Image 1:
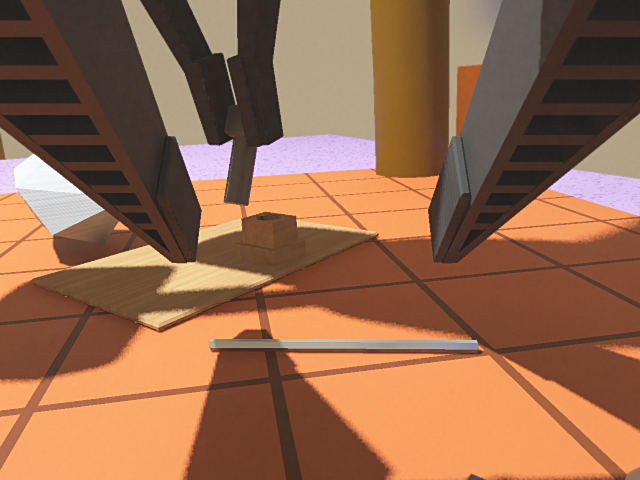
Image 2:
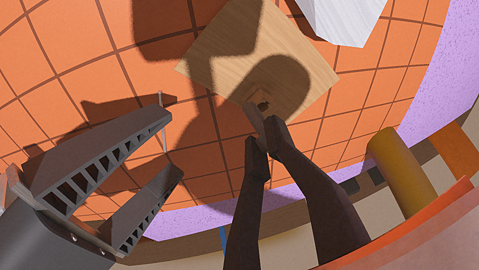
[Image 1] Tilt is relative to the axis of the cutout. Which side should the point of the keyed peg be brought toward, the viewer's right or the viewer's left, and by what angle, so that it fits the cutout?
The viewer's right, 13°

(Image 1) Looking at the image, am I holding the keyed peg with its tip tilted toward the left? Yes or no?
Yes

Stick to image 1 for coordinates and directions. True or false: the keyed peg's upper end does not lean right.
false

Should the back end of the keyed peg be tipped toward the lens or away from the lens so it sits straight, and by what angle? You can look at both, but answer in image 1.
Toward the lens, 16°

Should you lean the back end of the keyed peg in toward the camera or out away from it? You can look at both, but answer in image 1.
toward

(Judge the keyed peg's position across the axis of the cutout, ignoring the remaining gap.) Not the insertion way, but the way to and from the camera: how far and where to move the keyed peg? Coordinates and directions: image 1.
13 mm farther from the camera

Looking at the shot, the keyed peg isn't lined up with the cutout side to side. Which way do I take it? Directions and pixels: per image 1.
Right

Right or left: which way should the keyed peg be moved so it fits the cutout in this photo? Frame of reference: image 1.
right

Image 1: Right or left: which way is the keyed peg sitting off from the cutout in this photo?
left
